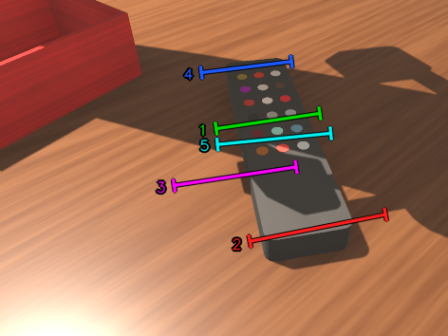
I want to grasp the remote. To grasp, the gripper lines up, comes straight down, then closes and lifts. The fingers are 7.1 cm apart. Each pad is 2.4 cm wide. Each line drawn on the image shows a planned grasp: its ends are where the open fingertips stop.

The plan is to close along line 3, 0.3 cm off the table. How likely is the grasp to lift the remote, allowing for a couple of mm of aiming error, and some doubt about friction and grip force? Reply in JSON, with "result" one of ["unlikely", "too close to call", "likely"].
{"result": "unlikely"}
